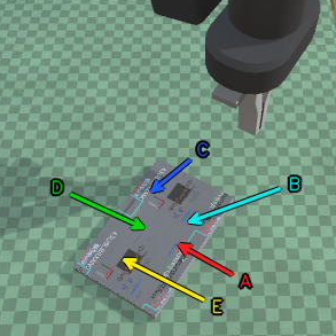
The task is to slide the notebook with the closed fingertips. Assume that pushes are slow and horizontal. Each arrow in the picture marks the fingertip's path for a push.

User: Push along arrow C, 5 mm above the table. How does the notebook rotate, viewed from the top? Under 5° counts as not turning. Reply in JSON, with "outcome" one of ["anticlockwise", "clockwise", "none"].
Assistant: {"outcome": "anticlockwise"}
